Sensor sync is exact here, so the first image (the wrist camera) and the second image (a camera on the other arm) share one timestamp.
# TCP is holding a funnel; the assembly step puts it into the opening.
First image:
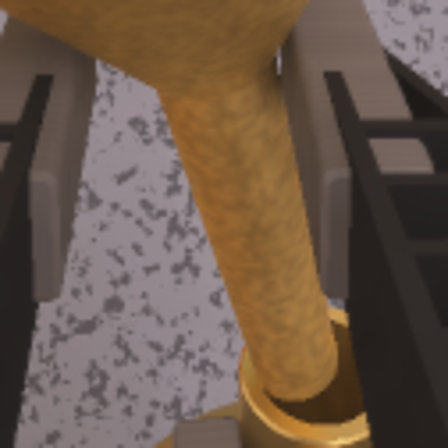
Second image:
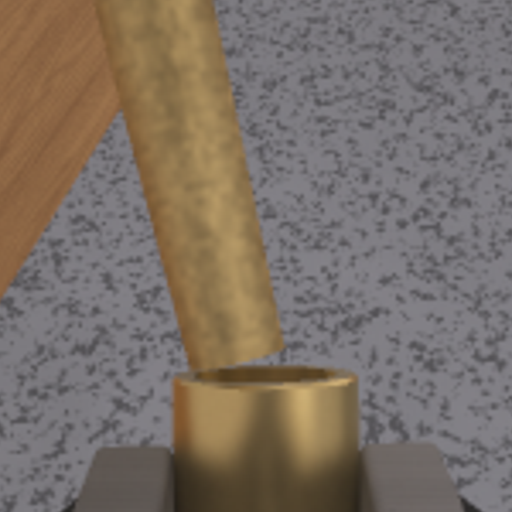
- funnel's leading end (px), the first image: (296, 361)
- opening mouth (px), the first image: (319, 369)
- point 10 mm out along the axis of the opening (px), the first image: (323, 311)
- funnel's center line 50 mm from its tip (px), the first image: (206, 39)
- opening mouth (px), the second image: (265, 374)
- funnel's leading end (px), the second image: (237, 358)
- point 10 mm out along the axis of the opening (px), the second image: (263, 276)
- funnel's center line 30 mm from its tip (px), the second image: (169, 70)
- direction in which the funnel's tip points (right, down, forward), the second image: [0.23, 0.97, 0.03]
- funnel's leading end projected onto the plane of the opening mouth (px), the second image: (237, 374)
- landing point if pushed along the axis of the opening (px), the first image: (295, 371)
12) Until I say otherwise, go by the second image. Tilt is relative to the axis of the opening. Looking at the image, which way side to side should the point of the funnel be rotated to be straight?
Left
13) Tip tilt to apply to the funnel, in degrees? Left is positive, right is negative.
+12°
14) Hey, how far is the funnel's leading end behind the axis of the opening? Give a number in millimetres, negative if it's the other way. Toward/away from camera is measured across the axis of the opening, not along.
0.0
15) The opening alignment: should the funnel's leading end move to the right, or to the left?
right
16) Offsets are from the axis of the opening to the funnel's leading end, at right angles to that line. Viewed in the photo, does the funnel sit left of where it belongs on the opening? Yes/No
Yes
